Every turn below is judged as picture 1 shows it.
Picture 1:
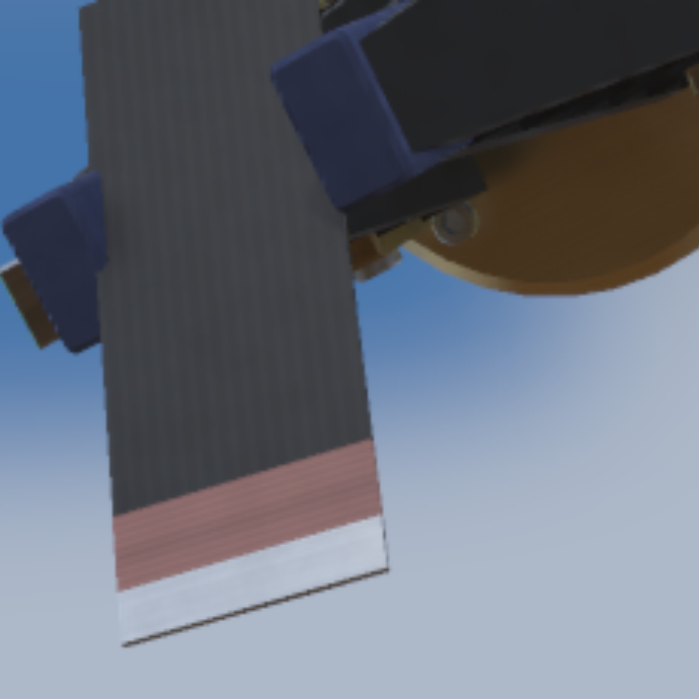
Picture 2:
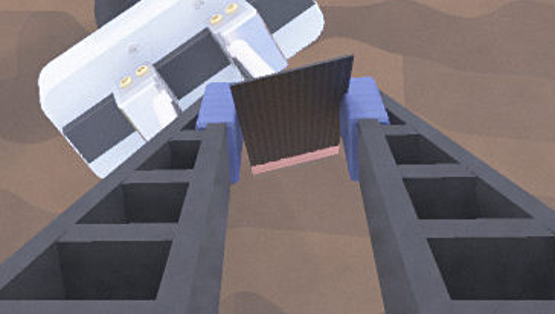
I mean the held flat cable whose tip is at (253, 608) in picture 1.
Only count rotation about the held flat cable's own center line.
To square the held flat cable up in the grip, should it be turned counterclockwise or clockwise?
counterclockwise

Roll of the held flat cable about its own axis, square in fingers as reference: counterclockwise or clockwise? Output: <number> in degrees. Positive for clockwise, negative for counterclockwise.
13

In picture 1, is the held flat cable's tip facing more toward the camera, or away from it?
toward
